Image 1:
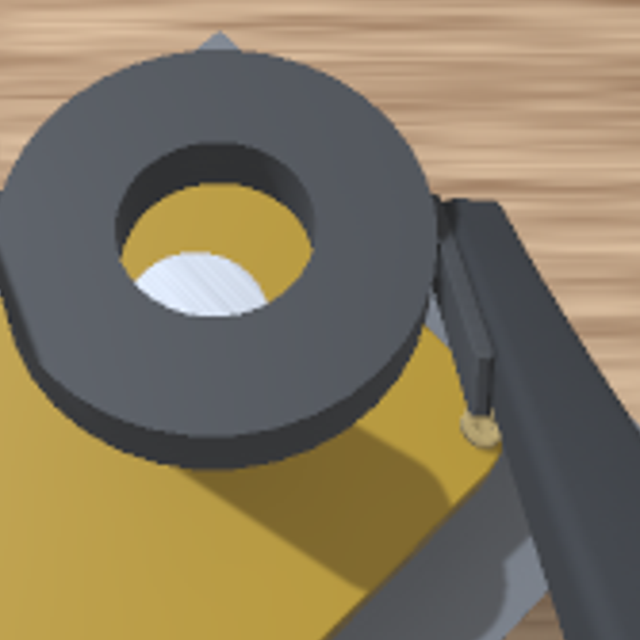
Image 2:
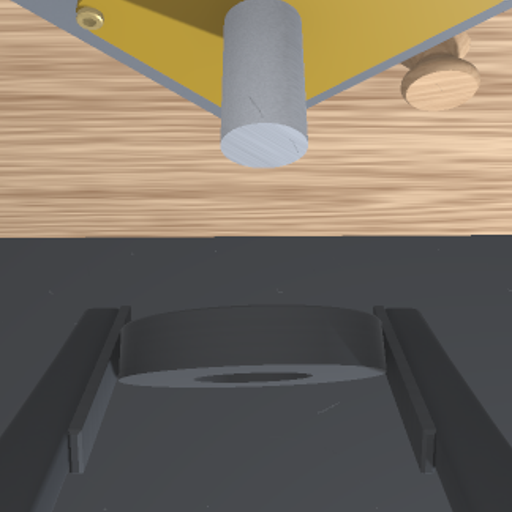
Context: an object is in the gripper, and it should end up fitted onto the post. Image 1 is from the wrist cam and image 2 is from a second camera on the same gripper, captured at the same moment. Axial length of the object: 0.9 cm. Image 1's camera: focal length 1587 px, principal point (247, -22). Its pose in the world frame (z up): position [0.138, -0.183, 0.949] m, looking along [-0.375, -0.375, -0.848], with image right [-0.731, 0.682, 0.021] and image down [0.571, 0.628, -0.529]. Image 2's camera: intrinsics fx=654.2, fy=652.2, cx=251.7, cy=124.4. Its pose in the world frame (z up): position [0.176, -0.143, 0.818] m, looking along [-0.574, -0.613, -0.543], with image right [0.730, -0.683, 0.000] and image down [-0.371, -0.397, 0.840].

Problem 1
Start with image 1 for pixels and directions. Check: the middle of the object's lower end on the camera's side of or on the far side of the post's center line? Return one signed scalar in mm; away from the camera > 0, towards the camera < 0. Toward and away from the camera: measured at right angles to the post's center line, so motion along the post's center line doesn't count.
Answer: -9
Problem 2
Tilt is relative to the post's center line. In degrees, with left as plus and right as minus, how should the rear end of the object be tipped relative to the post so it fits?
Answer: -2°
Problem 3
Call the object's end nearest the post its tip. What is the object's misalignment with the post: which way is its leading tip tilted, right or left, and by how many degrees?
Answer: Right, 2 degrees
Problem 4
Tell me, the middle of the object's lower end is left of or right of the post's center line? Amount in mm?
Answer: 3 mm right
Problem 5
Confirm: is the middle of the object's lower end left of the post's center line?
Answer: no
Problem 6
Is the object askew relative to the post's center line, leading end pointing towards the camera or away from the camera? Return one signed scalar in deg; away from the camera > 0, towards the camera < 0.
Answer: -8
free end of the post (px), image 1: (195, 322)
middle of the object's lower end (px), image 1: (217, 265)
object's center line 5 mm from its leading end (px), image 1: (216, 242)
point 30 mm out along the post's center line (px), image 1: (193, 236)
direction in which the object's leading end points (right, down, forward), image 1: [0.01, 0.64, 0.77]
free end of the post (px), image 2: (264, 146)
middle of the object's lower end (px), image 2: (251, 327)
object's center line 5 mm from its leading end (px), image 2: (252, 356)
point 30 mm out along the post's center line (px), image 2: (265, 271)
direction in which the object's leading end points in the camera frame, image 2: [-0.03, -0.90, 0.43]
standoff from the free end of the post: 44 mm
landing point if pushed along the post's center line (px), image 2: (251, 124)
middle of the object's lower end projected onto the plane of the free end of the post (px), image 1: (215, 389)
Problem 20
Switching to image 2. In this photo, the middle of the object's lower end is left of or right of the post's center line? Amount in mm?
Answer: 3 mm left
